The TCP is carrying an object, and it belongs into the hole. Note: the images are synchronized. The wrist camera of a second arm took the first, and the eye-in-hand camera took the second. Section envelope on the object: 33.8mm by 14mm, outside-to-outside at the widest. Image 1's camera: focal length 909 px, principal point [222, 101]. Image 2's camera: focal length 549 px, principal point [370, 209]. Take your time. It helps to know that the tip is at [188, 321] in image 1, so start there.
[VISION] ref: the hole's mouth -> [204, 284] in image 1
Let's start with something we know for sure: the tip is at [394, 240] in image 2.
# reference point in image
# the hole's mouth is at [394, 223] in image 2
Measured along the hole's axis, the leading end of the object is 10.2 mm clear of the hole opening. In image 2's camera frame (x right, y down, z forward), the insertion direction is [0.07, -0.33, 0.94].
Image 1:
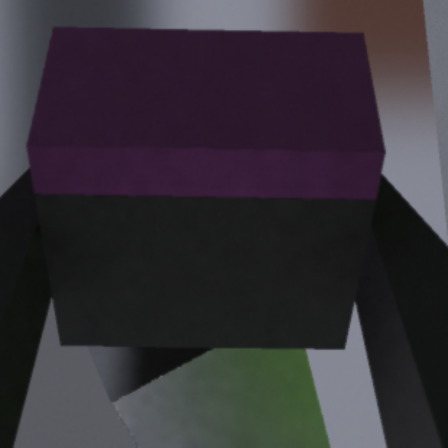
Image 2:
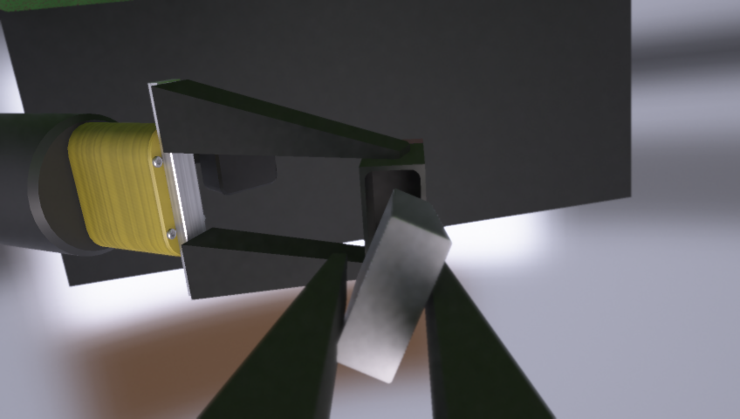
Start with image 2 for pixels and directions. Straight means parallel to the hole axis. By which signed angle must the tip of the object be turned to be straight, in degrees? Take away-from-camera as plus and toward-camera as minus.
-13°

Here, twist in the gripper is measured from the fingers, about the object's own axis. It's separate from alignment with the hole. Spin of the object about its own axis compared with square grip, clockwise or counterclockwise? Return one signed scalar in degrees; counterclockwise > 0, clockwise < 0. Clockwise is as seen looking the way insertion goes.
-21

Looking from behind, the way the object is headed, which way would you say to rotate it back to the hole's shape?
Counterclockwise.

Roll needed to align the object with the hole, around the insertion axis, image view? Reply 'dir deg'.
ccw 25

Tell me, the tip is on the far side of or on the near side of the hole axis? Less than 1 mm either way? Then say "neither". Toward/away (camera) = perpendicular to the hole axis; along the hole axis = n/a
Far side

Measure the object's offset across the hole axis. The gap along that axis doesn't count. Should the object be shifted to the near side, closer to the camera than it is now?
Yes
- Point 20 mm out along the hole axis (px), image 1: [202, 353]
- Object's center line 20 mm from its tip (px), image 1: [212, 379]
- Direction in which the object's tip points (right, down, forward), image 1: [-0.19, -0.70, -0.68]
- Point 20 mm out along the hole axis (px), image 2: [392, 244]
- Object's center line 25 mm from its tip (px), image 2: [393, 254]
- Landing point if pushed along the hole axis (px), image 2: [394, 229]
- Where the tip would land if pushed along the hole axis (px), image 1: [188, 284]
